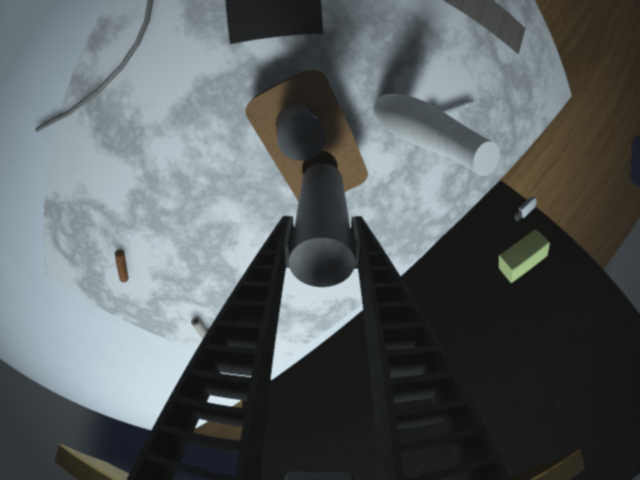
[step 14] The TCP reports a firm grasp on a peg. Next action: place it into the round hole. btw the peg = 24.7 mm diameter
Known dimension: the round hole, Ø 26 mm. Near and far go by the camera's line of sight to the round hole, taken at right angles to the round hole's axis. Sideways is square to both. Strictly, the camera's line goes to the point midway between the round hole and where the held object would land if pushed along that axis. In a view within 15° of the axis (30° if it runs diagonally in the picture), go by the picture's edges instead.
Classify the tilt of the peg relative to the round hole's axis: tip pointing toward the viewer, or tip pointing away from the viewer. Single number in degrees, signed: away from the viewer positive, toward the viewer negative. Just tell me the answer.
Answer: 4
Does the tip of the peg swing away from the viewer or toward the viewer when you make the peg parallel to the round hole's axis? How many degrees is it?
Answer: toward, 4°
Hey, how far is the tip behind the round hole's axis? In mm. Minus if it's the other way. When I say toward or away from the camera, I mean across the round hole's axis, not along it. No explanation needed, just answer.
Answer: -2.8
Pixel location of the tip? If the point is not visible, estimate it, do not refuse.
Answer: (322, 182)
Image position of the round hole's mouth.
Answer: (320, 168)
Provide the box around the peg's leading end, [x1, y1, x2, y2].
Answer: [302, 163, 342, 199]
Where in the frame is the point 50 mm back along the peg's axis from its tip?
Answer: (322, 228)
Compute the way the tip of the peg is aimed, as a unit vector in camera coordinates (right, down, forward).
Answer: [0.01, -0.60, 0.80]
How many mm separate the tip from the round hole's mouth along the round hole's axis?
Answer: 28.5 mm
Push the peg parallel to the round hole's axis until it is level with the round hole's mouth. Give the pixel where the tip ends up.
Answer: (316, 165)
